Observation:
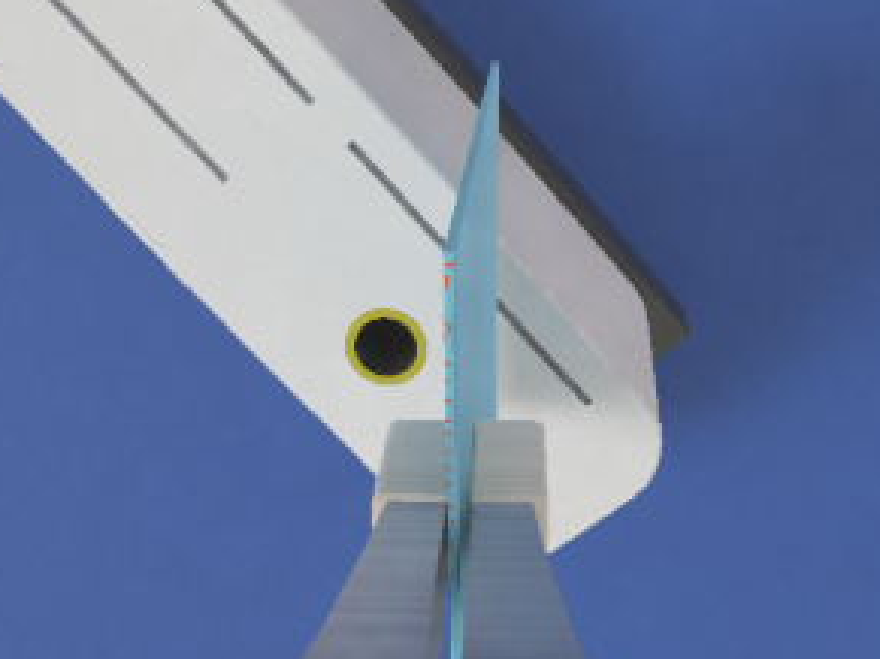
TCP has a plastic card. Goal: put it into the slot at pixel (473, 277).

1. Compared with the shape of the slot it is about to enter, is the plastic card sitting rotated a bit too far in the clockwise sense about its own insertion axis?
Yes

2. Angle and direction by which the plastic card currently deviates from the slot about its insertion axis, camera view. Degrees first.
41° clockwise

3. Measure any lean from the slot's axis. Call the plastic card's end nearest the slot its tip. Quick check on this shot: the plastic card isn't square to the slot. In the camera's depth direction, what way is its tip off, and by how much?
Away from the camera, 2°

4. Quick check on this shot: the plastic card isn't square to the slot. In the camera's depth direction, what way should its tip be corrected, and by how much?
Toward the camera, 2°

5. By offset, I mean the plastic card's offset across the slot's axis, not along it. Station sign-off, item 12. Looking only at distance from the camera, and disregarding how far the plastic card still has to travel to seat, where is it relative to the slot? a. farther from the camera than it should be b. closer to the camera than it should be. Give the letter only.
b

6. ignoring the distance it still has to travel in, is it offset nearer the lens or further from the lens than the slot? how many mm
nearer the lens, 6.2 mm

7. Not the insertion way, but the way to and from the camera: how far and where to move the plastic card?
6.2 mm farther from the camera

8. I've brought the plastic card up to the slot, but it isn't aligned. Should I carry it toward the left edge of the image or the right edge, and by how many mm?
The left edge, 2.1 mm

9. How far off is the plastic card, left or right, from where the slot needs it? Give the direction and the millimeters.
2.1 mm right

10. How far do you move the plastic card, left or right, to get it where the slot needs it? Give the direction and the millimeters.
2.1 mm left
